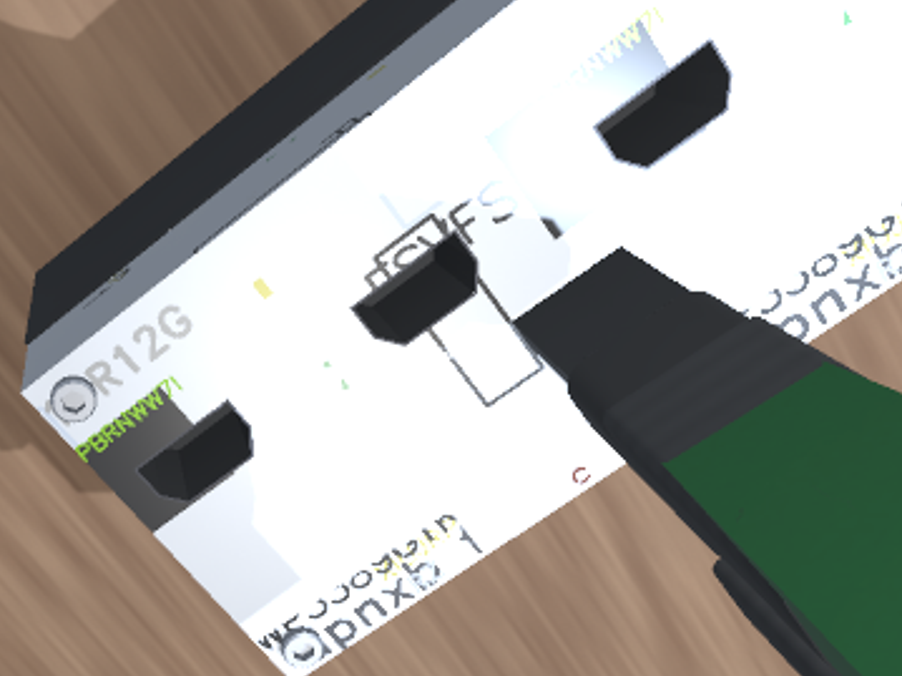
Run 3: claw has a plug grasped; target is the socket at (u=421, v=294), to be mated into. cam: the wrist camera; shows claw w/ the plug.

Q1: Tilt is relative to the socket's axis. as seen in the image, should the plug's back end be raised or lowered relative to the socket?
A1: it should be raised.
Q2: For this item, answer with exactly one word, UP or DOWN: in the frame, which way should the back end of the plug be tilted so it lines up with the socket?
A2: UP
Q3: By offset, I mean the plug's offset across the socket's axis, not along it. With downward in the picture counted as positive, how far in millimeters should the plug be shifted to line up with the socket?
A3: +1.1 mm
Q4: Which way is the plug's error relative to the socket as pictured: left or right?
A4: Right
